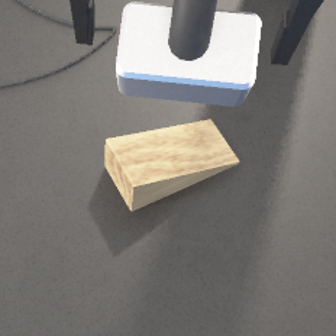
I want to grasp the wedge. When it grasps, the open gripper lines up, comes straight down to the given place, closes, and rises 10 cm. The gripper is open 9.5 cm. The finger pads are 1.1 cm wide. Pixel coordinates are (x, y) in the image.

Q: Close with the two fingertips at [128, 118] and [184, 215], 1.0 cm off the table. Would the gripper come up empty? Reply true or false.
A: false
